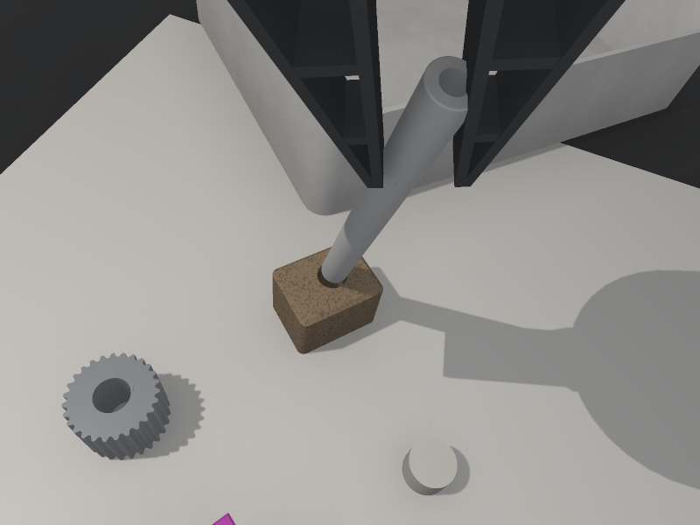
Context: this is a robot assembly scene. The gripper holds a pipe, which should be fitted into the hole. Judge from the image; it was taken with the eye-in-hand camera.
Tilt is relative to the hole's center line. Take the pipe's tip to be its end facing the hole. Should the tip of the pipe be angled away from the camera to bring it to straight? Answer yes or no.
no
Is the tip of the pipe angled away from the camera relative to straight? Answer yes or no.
yes
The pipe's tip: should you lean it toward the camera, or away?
toward
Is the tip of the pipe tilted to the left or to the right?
The tip is tilted to the left.
